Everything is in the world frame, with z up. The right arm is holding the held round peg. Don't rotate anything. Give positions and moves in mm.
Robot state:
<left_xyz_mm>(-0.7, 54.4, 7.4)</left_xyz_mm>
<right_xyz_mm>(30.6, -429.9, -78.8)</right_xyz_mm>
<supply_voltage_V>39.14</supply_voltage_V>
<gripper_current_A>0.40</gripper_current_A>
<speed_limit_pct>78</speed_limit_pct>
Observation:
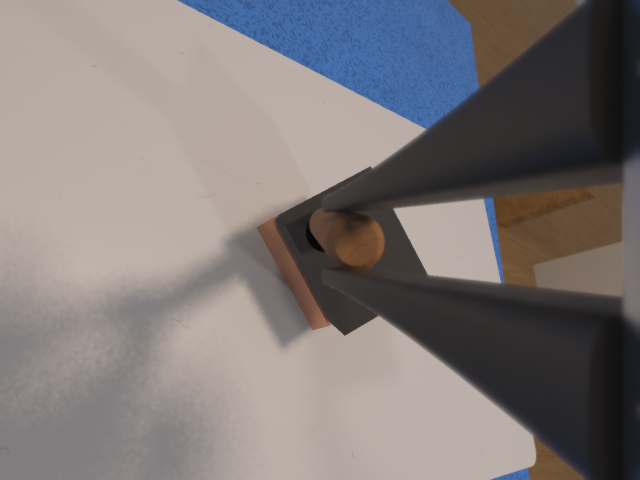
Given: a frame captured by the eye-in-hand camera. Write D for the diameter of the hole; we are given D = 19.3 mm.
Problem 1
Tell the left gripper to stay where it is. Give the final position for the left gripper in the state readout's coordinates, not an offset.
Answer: (-0.7, 54.4, 7.4)
